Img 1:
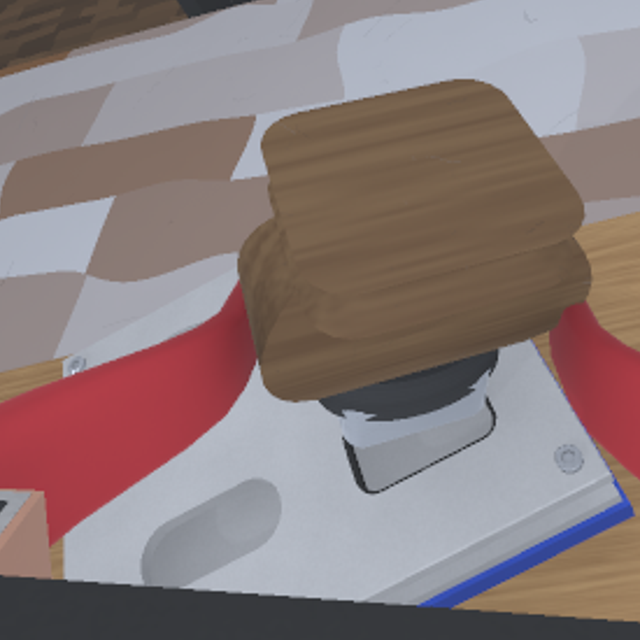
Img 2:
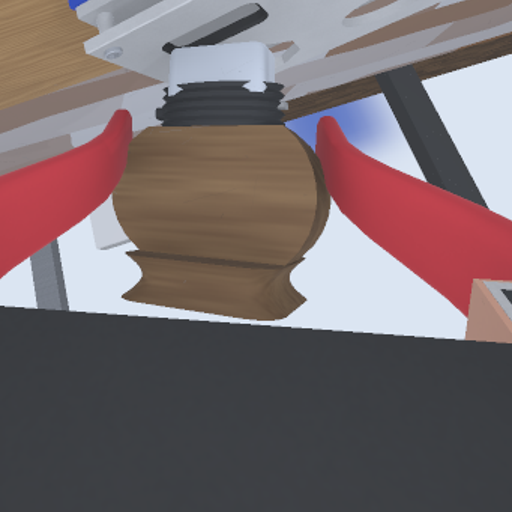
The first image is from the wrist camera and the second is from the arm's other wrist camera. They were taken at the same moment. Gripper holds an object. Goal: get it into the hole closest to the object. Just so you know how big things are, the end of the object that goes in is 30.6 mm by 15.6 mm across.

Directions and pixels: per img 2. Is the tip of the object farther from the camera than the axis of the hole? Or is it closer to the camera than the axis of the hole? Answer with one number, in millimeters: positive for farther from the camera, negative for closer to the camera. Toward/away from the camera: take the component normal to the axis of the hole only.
3.8

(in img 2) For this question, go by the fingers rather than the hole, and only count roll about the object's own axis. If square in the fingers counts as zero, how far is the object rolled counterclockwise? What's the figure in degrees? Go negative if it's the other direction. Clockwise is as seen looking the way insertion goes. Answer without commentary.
20

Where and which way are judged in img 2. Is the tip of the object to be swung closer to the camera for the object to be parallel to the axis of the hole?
no

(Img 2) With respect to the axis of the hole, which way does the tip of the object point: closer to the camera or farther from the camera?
closer
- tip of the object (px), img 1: (407, 400)
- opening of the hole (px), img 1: (416, 427)
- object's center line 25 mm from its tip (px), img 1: (409, 332)
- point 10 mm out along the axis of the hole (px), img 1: (401, 407)
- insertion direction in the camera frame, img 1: [0.39, 0.64, 0.66]
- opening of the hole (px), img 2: (215, 32)
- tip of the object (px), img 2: (222, 51)
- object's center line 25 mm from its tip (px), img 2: (220, 133)
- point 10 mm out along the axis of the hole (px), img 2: (225, 61)
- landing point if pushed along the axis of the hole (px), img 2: (216, 36)
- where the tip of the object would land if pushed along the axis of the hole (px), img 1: (415, 410)

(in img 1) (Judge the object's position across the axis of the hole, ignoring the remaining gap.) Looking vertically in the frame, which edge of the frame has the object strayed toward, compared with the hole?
The top edge

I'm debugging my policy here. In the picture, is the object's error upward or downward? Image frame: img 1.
Upward
